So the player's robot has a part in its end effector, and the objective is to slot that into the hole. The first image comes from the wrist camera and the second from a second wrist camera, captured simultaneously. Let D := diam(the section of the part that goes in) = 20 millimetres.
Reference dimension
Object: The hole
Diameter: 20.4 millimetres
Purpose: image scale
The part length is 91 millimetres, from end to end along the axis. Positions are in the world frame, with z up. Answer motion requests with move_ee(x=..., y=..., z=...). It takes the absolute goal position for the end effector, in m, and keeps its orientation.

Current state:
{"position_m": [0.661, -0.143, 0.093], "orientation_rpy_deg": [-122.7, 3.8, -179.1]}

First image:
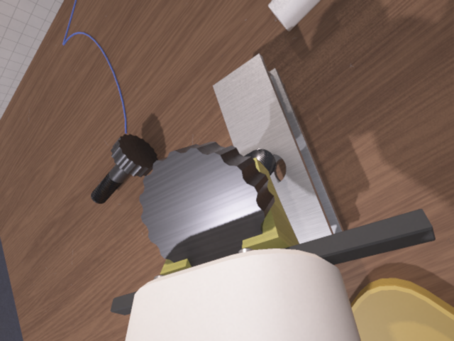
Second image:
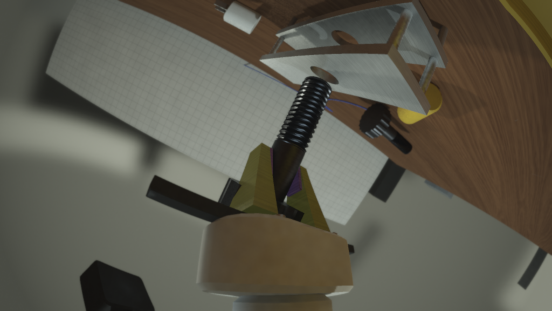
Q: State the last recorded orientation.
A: [-122.7, 3.8, -179.1]
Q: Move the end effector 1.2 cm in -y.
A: move_ee(x=0.661, y=-0.155, z=0.093)
